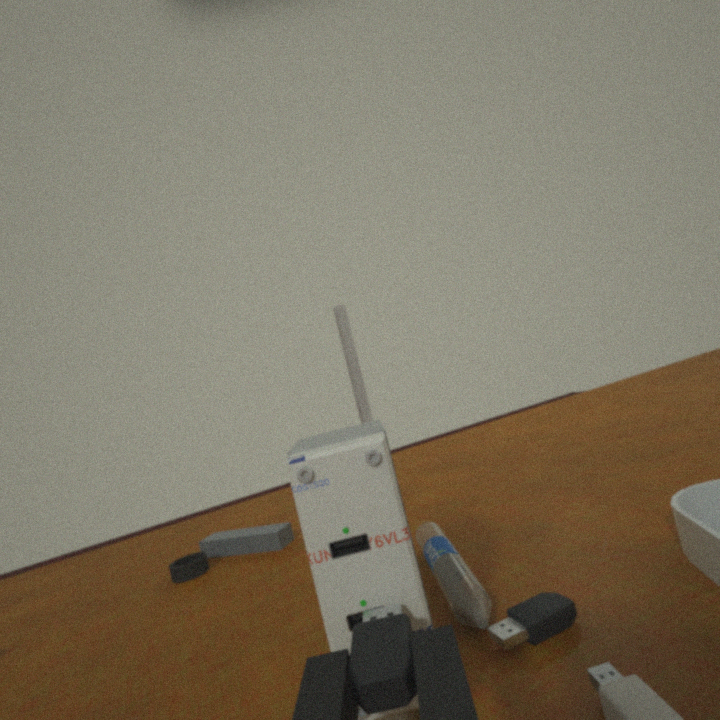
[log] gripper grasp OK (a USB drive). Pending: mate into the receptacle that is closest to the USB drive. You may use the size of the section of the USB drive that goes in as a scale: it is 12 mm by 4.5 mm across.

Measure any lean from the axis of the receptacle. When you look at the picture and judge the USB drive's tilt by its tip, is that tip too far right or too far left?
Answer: The tip is too far right.

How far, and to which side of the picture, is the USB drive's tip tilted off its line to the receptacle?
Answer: 3° to the right

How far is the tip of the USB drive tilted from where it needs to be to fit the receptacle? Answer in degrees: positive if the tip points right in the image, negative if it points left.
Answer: +3°

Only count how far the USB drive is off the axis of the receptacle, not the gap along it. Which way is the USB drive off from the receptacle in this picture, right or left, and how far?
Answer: Right, 5 mm

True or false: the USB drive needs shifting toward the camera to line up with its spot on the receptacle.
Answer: False

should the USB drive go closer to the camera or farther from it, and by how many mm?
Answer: farther from the camera, 2 mm
